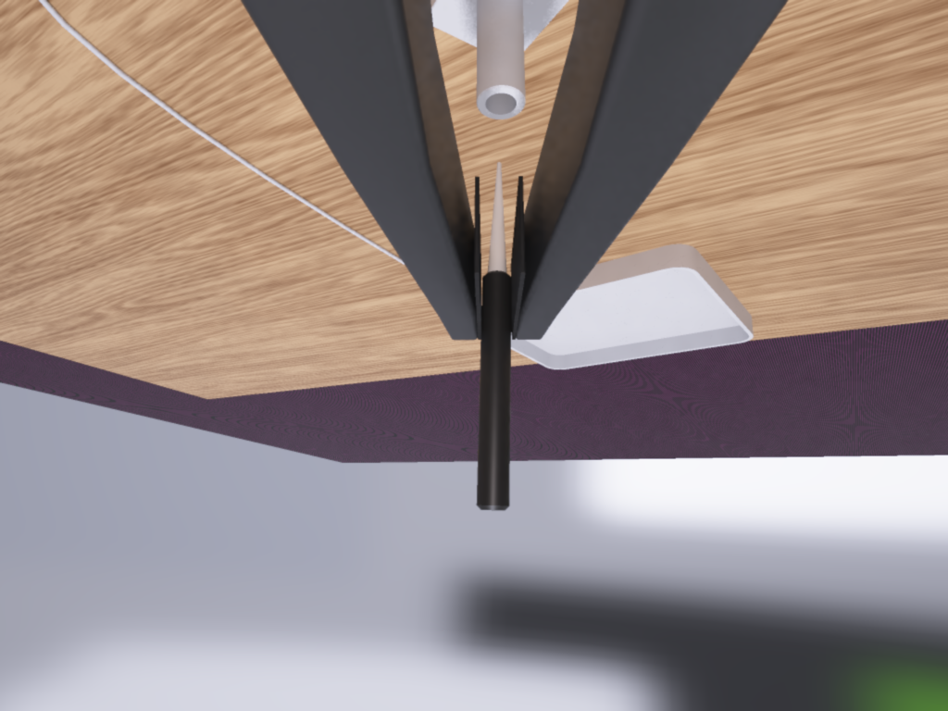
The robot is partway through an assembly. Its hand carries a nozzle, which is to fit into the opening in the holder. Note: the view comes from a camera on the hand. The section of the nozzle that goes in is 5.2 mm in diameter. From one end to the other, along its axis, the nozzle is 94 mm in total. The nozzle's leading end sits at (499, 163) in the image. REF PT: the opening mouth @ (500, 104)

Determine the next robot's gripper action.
It's lined up and straight, so push it straight in.
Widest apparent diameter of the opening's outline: 31 px
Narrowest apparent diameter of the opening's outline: 22 px
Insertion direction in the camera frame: [0.00, -0.96, 0.28]
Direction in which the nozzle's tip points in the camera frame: [0.03, -0.96, 0.27]
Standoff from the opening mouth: 20 mm
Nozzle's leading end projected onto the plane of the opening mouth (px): (498, 103)
